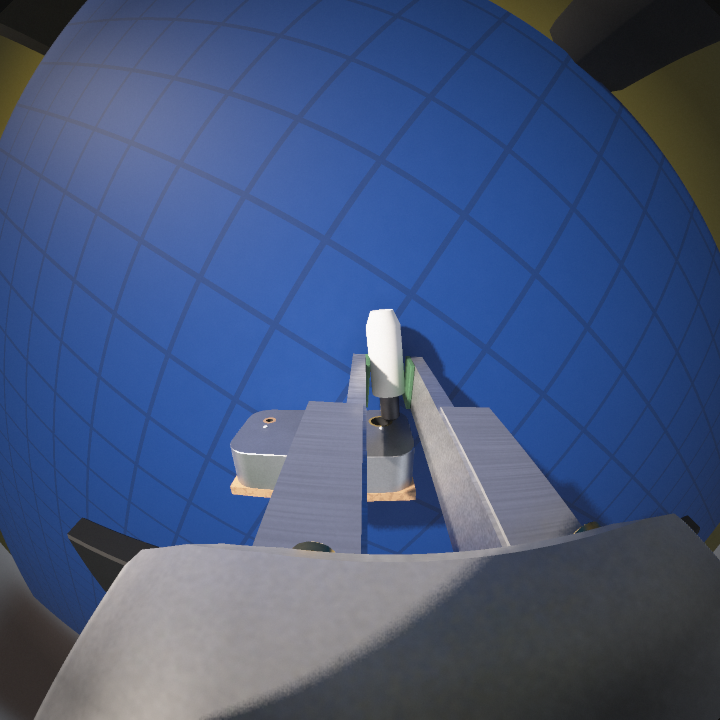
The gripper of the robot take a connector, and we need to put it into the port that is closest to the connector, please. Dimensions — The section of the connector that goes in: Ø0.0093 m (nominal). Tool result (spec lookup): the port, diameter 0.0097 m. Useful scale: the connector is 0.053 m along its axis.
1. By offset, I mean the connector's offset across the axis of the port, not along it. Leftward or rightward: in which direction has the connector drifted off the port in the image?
Rightward
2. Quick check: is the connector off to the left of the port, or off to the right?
It's off to the right.
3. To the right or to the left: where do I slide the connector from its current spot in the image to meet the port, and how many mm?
To the left, 5.0 mm
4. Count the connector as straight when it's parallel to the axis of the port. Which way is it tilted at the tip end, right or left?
right
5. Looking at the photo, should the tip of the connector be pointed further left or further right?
It should be pointed further left.
